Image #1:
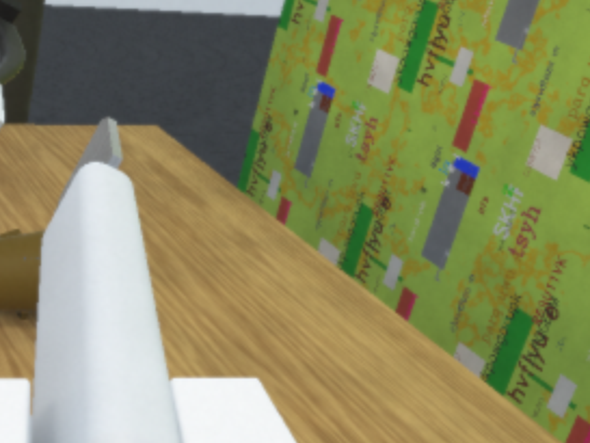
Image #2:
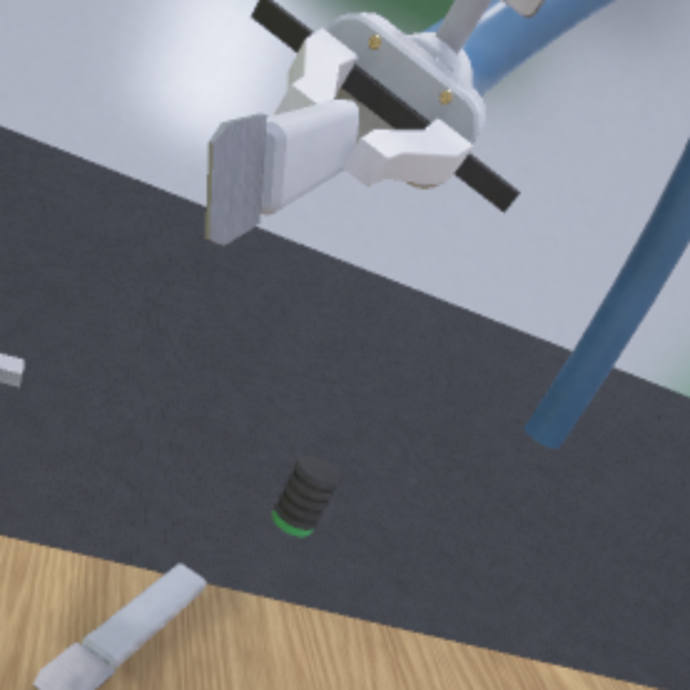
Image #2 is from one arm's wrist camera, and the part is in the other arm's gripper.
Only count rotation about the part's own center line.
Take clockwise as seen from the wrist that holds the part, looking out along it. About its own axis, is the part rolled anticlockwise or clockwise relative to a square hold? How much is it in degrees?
Clockwise, 28 deg

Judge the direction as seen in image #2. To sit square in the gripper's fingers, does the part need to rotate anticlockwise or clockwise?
Clockwise
